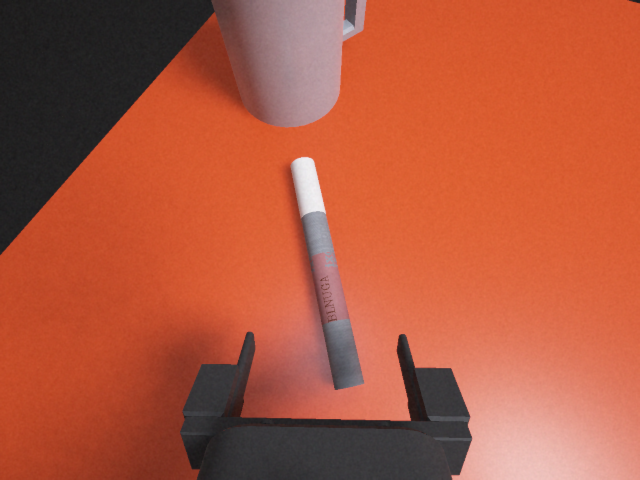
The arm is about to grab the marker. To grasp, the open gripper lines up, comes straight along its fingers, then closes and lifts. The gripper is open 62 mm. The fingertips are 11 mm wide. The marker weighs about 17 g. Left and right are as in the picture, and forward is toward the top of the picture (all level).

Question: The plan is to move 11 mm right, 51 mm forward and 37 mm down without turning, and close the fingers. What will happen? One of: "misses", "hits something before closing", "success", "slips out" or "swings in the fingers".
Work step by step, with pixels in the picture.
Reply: Open fingertips: [291, 256] and [396, 257]
Their height above the table: 11 mm
Way in: clear.
The fingers overlap it by 15 mm from their tips.
Width at the pads: 15 mm
Once gripped, the pads press on it about 15° from head-on.
Weight: about 17 g
Center of mass: [322, 261]
The pads can hold that.
Answer: success
